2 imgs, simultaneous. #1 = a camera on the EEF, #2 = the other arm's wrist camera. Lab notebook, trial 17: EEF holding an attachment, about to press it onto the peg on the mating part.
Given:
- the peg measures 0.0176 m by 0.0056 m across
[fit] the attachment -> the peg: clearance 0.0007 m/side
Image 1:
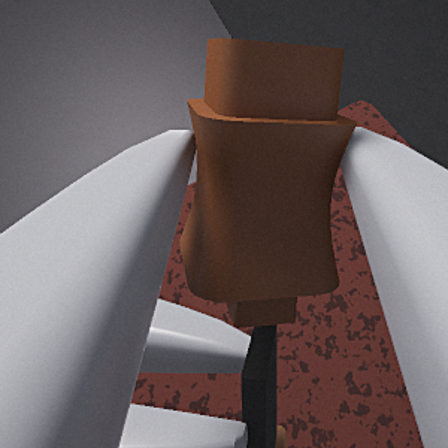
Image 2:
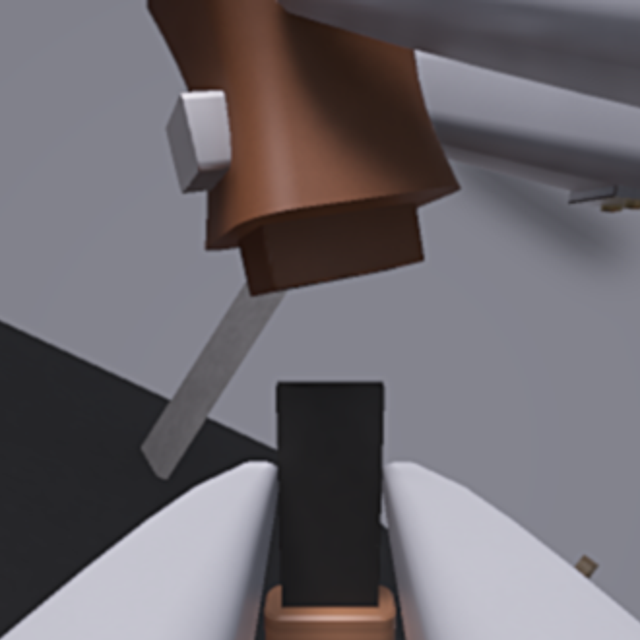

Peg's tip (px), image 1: (260, 347)
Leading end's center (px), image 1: (251, 293)
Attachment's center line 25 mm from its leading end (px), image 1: (260, 187)
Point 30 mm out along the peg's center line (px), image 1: (258, 240)
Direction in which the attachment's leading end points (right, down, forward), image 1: [-0.08, 0.98, 0.16]
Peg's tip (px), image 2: (330, 384)
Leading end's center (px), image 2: (336, 279)
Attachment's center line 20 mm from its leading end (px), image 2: (310, 138)
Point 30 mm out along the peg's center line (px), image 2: (330, 185)
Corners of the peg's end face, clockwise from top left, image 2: (277, 380), (382, 380), (385, 387), (274, 387)
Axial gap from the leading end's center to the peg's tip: 16.5 mm
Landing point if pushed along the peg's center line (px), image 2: (336, 386)
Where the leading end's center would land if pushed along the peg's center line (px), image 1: (252, 350)
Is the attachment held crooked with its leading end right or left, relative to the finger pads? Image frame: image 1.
Left
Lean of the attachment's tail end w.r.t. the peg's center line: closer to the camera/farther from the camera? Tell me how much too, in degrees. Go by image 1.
10° farther
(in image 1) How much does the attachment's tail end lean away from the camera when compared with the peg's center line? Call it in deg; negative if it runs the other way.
10
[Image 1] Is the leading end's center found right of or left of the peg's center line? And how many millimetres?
1.8 mm left
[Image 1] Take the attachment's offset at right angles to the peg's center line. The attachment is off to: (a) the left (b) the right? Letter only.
a
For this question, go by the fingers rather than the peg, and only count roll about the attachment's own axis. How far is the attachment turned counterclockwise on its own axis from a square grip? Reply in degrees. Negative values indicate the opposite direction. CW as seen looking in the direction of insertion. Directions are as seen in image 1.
15
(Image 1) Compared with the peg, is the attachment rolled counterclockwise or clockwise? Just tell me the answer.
Counterclockwise
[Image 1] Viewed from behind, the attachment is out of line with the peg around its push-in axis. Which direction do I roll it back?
Clockwise
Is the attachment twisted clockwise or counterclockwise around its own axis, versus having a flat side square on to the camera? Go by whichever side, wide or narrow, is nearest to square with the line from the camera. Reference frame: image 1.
Counterclockwise
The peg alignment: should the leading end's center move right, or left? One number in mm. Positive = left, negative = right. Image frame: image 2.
1.0
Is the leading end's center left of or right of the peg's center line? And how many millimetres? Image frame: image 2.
1.0 mm right
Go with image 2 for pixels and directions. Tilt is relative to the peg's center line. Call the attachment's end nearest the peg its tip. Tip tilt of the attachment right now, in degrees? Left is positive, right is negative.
-11°
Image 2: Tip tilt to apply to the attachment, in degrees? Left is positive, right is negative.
+11°
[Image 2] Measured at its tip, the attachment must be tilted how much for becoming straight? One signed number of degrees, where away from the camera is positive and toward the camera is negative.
+3°
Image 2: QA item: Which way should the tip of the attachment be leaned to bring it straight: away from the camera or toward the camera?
The tip should be leaned 3° away from the camera.
